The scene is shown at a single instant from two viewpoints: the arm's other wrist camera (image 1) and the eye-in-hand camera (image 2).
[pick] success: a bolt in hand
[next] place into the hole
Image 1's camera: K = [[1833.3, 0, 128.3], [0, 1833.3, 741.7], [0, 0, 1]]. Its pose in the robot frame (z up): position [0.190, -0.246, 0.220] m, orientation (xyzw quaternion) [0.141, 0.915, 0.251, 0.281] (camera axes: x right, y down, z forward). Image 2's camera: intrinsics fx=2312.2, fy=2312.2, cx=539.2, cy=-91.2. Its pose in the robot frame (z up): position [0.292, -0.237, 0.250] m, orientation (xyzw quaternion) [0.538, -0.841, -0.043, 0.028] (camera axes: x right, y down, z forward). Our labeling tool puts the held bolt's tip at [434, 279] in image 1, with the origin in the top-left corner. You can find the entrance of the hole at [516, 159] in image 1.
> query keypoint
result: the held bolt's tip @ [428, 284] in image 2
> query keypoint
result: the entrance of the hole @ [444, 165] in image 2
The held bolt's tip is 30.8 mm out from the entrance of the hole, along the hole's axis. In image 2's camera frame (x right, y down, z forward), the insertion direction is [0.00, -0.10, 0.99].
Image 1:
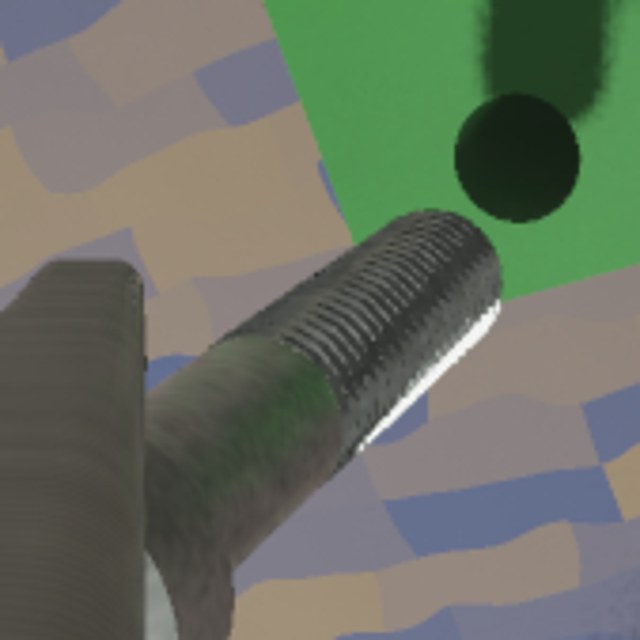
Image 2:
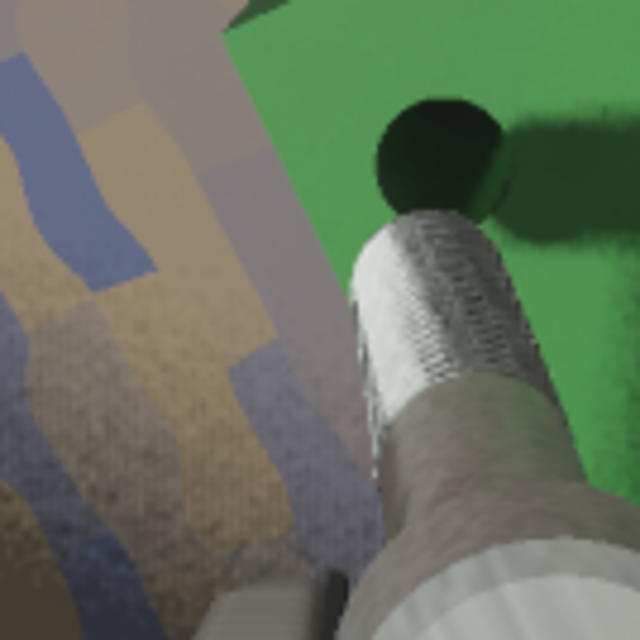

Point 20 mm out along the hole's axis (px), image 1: [448, 231]
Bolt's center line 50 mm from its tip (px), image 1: [188, 481]
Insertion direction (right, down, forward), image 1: [0.44, -0.54, 0.72]
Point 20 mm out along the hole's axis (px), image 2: [434, 218]
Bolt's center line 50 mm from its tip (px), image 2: [497, 544]
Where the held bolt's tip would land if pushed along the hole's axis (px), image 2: [445, 191]
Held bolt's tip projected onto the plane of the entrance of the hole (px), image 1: [541, 161]

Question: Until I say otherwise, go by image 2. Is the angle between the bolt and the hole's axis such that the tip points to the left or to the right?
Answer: Left

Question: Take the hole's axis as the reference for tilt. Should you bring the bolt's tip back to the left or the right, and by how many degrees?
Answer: The right, 7°

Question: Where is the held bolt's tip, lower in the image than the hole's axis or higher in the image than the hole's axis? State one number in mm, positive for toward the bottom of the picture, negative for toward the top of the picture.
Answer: 2.4

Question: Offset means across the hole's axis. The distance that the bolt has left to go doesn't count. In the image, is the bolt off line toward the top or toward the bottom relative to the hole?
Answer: Toward the bottom

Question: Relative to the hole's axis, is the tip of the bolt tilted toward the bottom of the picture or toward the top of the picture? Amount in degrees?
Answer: Up, 1°

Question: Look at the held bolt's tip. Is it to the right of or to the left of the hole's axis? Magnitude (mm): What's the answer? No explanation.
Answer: Right, 0.1 mm

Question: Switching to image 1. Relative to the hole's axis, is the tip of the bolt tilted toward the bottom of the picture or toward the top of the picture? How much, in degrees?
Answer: Down, 7°

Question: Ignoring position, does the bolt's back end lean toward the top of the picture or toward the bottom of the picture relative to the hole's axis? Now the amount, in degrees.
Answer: Up, 7°
